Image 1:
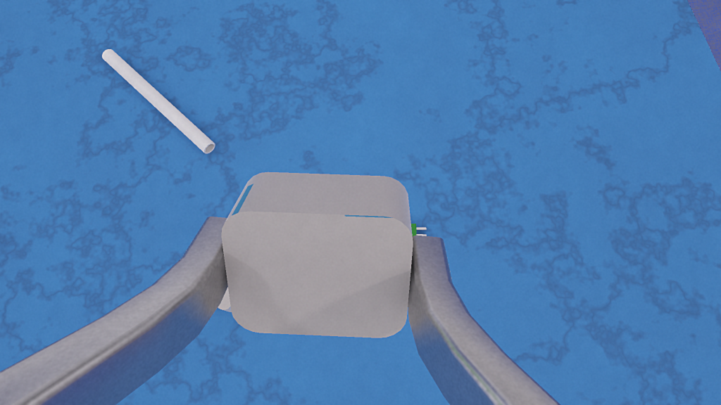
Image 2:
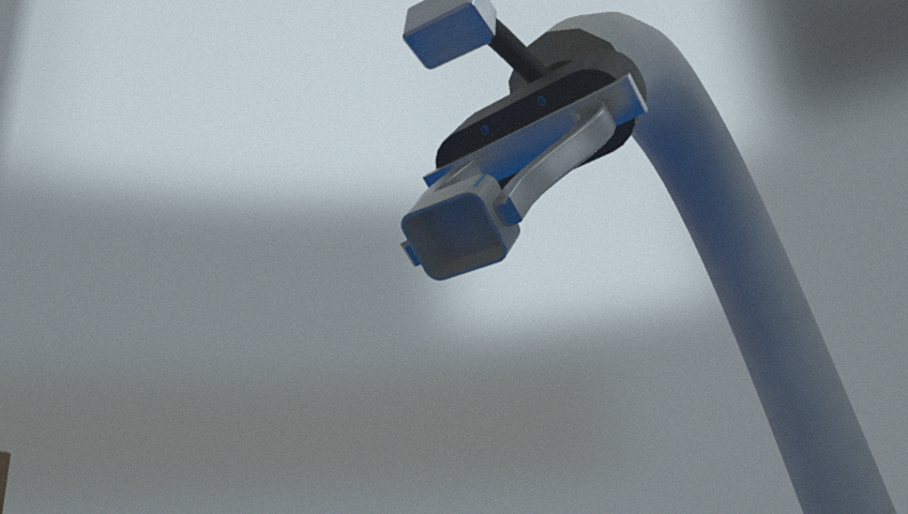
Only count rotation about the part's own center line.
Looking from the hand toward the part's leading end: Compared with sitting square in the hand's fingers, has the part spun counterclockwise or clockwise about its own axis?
counterclockwise
